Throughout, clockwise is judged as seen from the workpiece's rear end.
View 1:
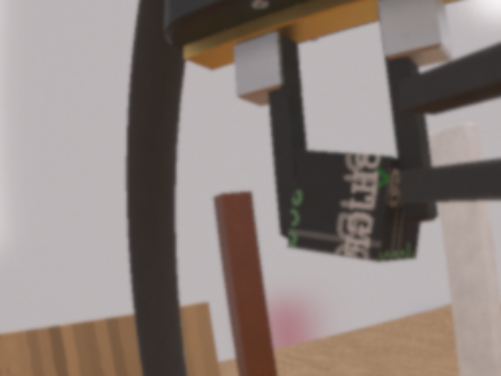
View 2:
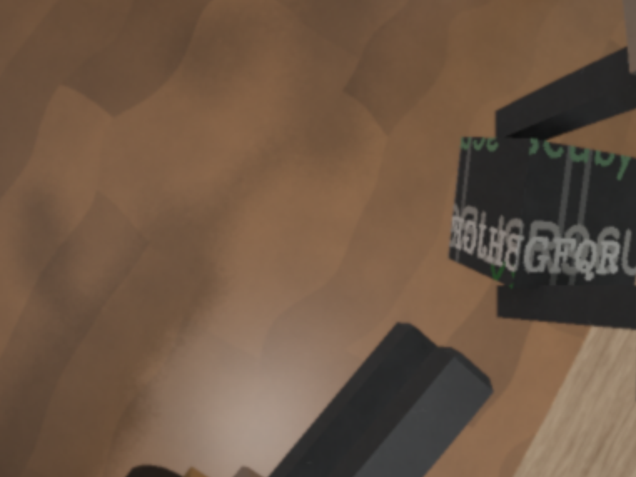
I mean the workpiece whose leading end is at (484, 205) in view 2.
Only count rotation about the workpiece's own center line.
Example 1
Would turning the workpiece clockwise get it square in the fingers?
yes
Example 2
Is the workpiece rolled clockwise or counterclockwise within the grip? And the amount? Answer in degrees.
14 degrees counterclockwise
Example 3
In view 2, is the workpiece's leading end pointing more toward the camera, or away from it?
toward
